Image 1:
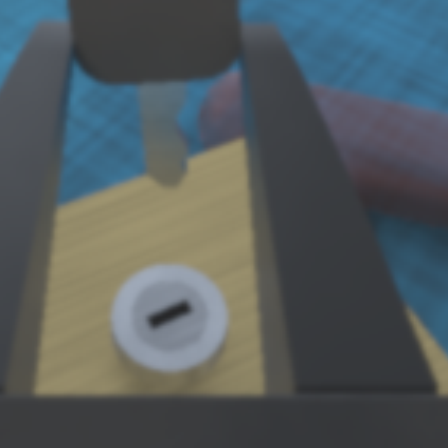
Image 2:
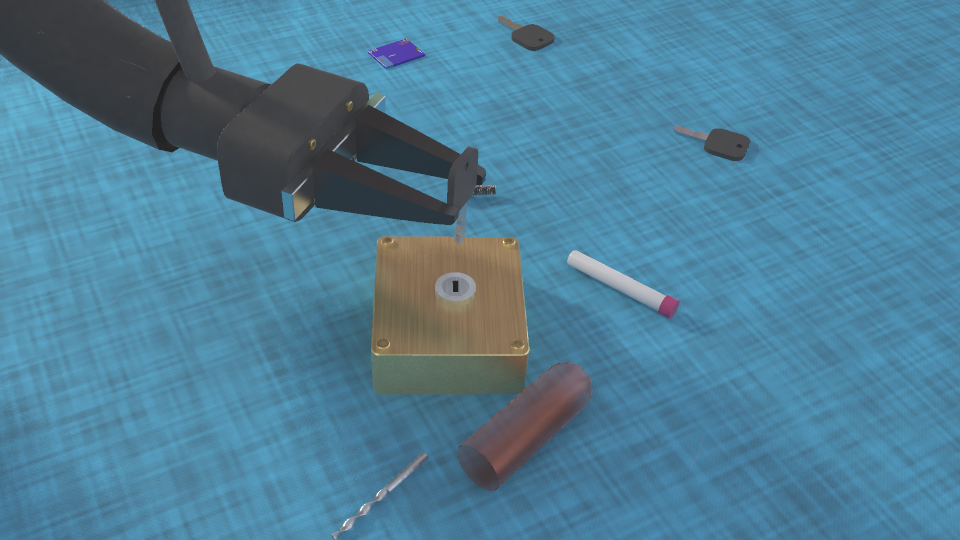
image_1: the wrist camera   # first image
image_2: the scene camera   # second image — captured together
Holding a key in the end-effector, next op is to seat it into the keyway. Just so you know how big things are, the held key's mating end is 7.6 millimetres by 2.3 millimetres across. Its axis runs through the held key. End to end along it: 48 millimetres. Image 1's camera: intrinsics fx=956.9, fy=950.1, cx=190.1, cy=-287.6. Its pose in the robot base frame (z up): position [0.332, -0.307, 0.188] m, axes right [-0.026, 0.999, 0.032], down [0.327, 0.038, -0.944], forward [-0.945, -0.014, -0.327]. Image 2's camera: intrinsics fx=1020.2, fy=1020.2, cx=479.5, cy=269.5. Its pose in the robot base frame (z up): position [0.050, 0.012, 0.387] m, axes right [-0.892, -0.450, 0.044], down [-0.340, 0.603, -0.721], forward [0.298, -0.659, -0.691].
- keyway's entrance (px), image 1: (169, 314)
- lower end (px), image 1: (170, 182)
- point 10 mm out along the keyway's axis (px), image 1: (171, 272)
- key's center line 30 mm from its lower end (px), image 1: (157, 37)
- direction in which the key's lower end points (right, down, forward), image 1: [0.06, 0.93, 0.36]
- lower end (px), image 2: (459, 242)
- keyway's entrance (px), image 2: (455, 286)
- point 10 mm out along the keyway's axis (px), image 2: (456, 271)
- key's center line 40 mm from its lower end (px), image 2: (463, 171)
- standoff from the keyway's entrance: 29.1 mm
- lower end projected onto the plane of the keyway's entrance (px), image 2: (457, 286)
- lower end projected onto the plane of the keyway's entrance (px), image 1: (166, 310)

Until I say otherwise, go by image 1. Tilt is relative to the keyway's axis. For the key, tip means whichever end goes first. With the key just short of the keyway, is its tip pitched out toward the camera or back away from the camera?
Back away from the camera

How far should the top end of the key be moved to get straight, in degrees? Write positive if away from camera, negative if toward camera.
+1.9°

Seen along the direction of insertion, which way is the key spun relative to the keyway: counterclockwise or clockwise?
It's spun clockwise.

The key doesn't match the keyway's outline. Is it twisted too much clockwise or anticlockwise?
clockwise

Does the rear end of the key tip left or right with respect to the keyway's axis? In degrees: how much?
left, 5.4 deg

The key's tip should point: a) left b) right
a
